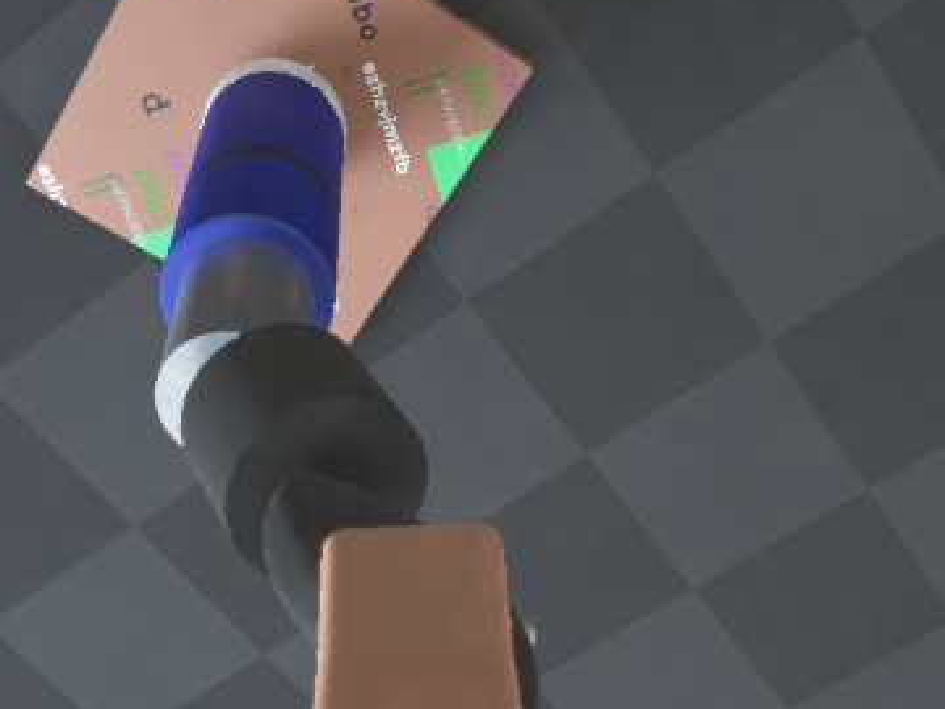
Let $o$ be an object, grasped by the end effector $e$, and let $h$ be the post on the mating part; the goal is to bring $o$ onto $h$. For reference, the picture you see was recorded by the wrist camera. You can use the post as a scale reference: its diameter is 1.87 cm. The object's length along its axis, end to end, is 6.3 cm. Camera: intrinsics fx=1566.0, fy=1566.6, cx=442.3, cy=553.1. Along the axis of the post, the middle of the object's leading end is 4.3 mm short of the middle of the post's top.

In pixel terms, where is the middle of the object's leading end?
[276, 412]
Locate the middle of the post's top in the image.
[231, 399]
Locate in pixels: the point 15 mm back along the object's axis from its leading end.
[316, 473]
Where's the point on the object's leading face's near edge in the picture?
[288, 321]
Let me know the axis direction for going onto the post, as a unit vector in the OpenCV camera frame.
[-0.03, -0.56, 0.83]
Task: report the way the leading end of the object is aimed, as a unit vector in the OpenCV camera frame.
[-0.38, -0.53, 0.76]
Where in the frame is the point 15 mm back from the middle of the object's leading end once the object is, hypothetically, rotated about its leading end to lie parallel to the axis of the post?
[269, 476]
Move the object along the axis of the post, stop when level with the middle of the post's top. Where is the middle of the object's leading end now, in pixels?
[278, 395]
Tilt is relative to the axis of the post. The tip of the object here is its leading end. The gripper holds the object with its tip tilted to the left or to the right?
The tip is tilted to the left.
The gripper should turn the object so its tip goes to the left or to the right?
So the tip goes to the right.
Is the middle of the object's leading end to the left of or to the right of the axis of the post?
Right
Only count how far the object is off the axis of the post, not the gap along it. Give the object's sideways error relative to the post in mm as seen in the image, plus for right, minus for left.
+5.7 mm
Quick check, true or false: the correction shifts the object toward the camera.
False
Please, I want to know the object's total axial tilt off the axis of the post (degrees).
21
